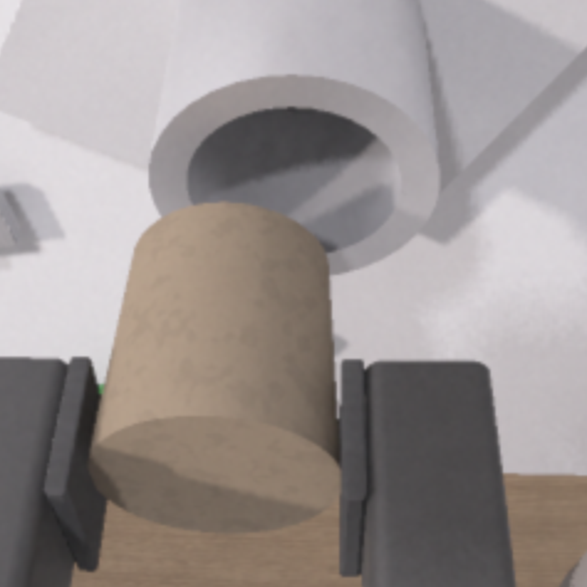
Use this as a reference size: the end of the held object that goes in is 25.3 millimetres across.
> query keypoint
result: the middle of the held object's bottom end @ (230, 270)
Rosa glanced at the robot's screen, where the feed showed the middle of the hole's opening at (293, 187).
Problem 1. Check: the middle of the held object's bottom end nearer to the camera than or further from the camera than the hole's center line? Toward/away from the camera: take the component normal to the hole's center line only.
Further
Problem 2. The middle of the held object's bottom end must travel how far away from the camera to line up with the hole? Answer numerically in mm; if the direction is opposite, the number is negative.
-6
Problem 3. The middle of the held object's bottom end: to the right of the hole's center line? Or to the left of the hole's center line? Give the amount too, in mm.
7 mm left
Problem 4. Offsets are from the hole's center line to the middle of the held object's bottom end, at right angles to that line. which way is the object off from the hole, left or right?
left
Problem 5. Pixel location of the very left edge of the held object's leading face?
(132, 264)
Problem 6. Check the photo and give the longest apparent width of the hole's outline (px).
214
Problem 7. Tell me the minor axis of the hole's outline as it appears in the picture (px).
148
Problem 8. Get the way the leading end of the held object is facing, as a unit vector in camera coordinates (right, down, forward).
[0.00, -0.81, 0.59]
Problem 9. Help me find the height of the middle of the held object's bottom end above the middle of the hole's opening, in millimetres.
8
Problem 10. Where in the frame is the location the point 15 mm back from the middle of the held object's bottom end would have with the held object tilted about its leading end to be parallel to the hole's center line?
(222, 374)
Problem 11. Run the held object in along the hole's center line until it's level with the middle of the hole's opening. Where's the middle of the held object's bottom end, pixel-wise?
(234, 218)
